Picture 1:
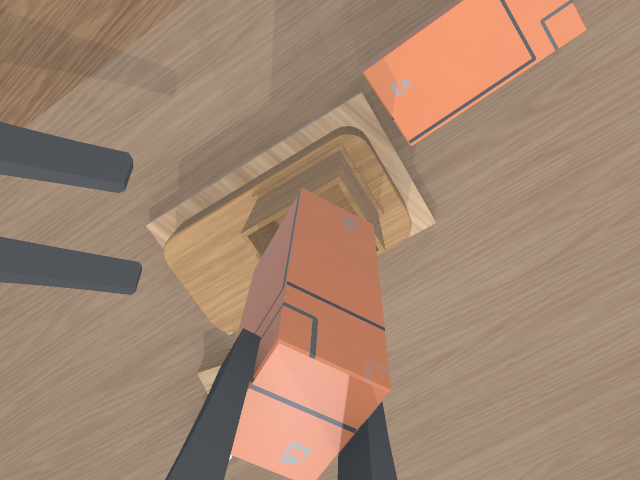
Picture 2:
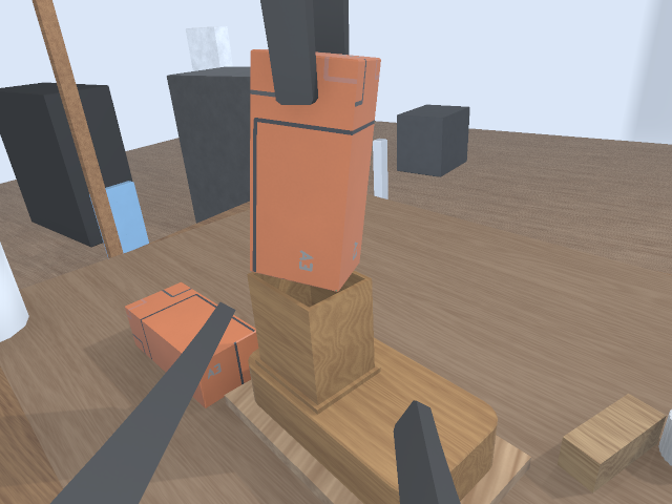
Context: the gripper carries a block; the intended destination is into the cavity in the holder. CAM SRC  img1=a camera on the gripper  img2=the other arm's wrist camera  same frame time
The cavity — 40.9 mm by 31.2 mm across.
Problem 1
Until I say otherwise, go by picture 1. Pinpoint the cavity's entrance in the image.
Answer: (313, 243)

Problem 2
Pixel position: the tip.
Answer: (312, 246)

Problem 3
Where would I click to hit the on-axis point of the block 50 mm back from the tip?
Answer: (304, 327)

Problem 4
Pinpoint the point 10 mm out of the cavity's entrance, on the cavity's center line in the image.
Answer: (311, 252)

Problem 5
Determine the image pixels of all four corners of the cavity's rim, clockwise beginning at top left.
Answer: (247, 236), (337, 183), (378, 250), (290, 298)

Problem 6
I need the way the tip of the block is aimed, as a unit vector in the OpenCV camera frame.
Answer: [0.04, -0.47, 0.88]

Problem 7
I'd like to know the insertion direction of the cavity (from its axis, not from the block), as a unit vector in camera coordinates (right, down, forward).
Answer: [0.04, -0.35, 0.94]

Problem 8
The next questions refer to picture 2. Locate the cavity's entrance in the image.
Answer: (307, 276)

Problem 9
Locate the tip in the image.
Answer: (306, 267)

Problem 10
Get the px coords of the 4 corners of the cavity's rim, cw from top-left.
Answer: (253, 274), (306, 251), (365, 278), (309, 307)

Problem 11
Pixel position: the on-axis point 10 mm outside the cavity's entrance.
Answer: (305, 256)

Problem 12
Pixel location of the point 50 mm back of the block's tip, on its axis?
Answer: (313, 155)

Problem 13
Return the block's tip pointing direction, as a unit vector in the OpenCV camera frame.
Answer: [-0.07, 0.91, 0.41]

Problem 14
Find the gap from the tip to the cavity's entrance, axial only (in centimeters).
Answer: 0.44 cm

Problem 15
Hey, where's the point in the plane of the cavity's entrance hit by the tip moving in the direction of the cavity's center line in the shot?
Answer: (307, 276)

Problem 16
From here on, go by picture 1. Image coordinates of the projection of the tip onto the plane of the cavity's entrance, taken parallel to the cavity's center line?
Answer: (313, 242)

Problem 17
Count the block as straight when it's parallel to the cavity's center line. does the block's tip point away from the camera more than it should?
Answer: no

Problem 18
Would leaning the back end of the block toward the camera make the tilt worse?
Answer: No

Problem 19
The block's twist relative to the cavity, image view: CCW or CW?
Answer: CCW

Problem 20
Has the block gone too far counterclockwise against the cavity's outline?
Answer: Yes

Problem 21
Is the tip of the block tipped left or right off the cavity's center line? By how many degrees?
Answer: left, 1°

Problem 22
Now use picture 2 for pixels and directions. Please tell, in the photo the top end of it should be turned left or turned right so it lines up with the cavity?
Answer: left

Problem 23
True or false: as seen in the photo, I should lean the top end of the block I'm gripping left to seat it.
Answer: True

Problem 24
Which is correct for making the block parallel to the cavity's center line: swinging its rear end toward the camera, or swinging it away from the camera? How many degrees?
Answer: toward, 1°
